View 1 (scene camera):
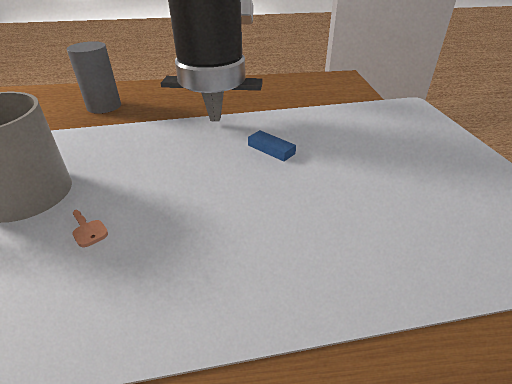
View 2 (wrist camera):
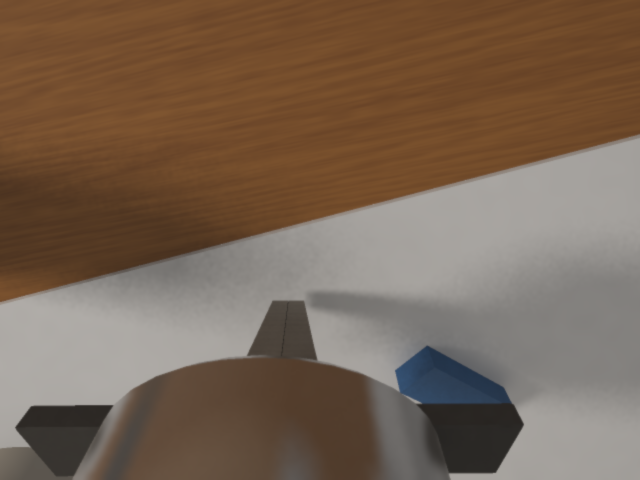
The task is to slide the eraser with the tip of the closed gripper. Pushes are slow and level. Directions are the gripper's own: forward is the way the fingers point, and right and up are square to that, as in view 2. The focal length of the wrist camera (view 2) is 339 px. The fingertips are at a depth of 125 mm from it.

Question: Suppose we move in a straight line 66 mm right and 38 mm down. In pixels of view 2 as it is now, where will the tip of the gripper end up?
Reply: (446, 372)

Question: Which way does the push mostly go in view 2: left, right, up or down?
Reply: right

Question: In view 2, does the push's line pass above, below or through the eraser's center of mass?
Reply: Above it

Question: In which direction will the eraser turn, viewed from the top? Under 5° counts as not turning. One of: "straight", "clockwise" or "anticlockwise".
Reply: clockwise
